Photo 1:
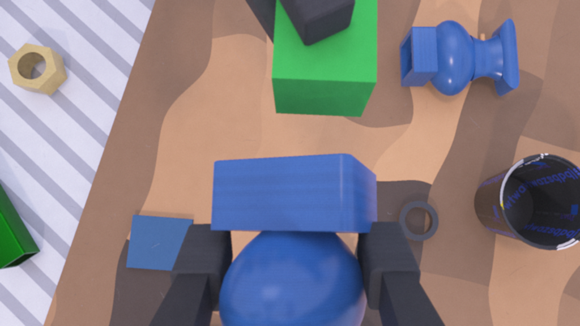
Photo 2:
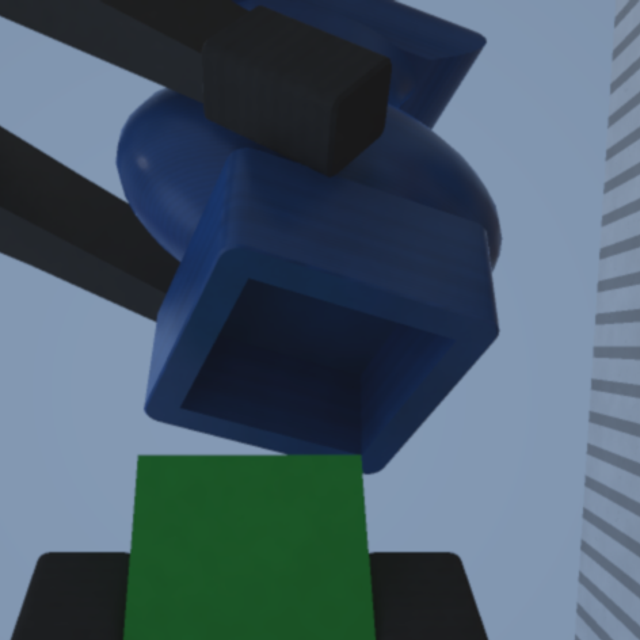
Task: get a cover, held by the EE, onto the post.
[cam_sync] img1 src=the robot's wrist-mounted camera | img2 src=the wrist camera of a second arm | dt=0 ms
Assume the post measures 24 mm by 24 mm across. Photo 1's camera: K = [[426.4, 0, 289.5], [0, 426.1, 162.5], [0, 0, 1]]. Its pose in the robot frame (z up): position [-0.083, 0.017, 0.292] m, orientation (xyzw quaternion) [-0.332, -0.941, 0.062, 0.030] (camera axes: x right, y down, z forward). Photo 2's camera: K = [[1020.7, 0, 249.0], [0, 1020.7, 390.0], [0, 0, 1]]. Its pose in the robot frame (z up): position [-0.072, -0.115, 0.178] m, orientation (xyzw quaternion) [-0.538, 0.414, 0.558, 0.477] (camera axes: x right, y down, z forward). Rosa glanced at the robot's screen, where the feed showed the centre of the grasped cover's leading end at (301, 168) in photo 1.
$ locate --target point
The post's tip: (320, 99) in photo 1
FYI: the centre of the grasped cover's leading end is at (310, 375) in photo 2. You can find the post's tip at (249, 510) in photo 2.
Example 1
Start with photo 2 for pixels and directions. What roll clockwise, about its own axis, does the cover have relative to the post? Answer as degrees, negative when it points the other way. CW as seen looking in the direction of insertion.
-20.2
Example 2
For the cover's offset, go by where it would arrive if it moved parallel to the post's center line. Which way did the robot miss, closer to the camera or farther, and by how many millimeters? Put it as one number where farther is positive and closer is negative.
-3.9 mm
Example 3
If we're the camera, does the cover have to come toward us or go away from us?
away from us
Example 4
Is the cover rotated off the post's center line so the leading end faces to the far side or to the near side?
Near side
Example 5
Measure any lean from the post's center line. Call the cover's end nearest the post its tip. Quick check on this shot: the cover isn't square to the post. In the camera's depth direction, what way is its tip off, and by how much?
Toward the camera, 2.1°
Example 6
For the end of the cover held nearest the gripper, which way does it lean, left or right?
right
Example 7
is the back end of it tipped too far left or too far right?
right
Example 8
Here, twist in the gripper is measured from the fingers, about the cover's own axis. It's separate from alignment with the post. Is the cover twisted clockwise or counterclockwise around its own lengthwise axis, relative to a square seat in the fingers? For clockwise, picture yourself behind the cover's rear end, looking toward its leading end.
Counterclockwise
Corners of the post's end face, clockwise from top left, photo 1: (271, 77), (376, 82), (360, 117), (275, 113)
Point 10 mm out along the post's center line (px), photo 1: (319, 137)
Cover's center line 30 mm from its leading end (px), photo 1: (299, 285)
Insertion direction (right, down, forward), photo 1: [0.05, -0.97, 0.22]
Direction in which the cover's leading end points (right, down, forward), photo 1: [0.02, -0.98, 0.17]
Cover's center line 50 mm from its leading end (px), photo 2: (315, 124)
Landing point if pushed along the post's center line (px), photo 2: (316, 492)
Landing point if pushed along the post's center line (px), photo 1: (303, 109)
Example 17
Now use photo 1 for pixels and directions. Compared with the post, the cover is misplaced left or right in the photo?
Left
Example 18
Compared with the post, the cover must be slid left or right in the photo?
Right
